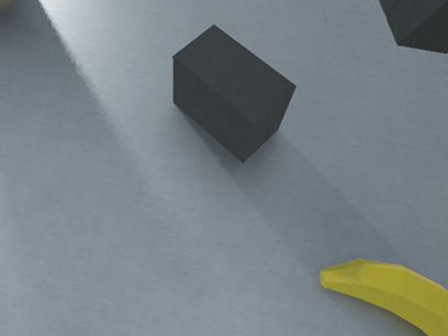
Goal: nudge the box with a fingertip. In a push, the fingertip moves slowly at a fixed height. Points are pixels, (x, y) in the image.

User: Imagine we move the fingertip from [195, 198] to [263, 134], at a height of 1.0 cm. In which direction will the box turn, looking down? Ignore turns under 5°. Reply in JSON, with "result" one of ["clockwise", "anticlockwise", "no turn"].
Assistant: {"result": "anticlockwise"}
